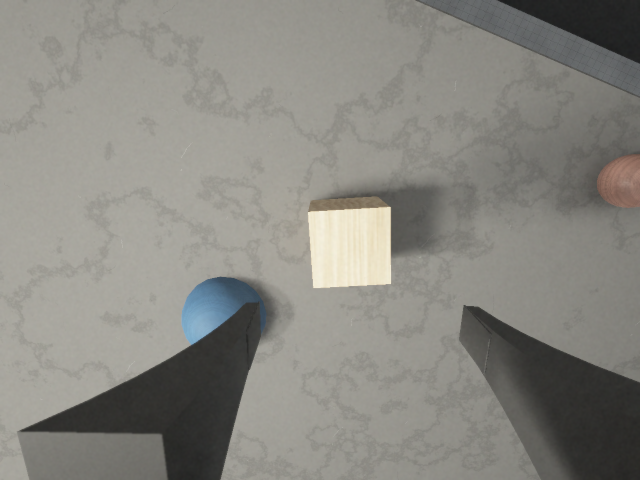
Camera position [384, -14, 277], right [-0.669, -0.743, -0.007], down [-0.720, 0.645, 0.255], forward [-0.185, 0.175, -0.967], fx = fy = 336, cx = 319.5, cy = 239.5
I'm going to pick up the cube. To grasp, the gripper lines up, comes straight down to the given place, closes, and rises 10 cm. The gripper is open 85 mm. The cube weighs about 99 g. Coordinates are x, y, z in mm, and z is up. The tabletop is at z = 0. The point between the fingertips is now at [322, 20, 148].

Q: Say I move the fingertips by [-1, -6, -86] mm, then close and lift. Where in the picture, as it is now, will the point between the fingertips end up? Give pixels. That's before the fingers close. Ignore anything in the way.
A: [354, 254]

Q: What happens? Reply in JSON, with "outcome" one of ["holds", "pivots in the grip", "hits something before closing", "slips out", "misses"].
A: {"outcome": "misses"}
